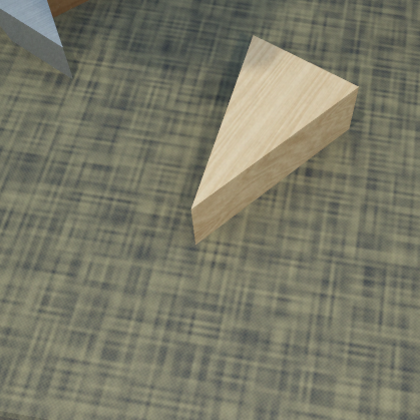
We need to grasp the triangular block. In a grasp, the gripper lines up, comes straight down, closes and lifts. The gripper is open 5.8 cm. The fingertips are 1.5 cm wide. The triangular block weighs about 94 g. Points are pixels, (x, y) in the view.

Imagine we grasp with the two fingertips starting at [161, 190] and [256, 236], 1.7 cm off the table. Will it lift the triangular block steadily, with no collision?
Yes
